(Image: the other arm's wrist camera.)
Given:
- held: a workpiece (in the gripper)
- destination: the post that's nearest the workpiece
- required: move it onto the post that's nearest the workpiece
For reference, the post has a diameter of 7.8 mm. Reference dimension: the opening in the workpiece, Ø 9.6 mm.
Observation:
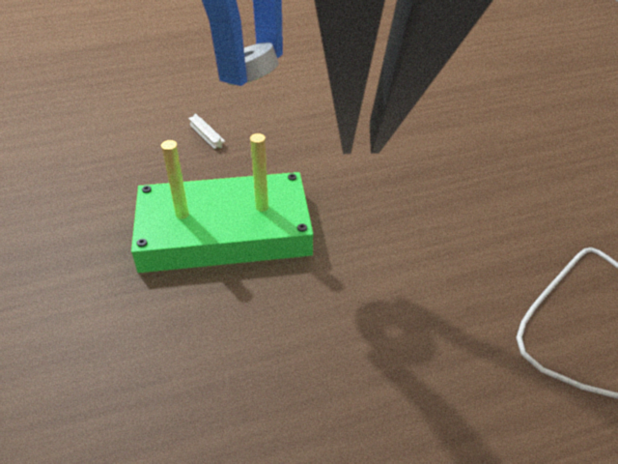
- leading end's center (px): (252, 73)
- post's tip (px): (257, 137)
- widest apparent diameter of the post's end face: 15 px
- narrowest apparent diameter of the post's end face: 8 px
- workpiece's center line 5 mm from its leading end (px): (248, 63)
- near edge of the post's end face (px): (257, 142)
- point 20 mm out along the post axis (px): (255, 105)
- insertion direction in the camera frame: [0.00, 0.73, 0.69]
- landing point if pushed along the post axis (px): (256, 135)
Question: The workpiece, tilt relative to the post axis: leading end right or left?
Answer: right
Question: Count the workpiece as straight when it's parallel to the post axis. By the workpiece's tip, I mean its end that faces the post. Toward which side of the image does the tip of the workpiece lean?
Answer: Right
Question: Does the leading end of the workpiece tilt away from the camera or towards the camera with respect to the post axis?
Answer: towards
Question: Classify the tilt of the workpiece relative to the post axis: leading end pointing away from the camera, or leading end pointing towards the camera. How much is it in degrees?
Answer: towards, 13 degrees
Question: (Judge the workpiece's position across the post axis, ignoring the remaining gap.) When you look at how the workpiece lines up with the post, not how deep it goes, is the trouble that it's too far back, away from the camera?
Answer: Yes
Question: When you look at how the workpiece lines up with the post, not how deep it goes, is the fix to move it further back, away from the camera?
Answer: No
